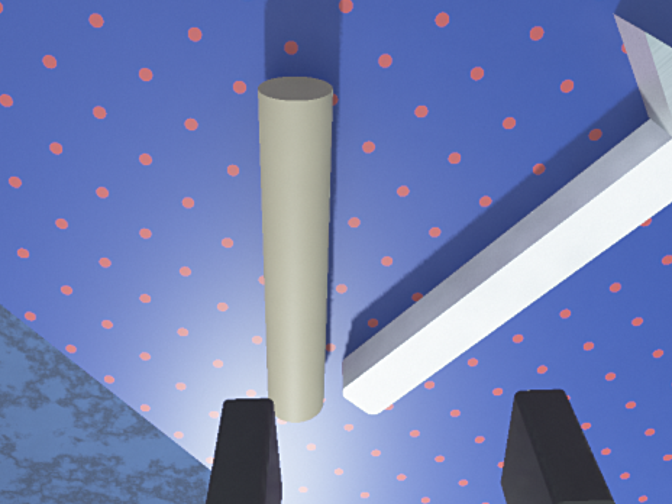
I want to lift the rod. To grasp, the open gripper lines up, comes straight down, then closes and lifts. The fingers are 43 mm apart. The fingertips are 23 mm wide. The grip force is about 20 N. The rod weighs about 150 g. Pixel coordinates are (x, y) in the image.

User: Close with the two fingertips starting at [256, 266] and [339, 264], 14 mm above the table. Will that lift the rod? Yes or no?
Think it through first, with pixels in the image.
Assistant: Way in: clear.
The fingers overlap it by 19 mm from their tips.
Width at the pads: 33 mm
Once gripped, the pads press on it head-on.
Weight: about 150 g
Center of mass: [295, 267], 0 mm horizontally from the middle of where it's gripped
The pads can hold that.
Answer: Yes
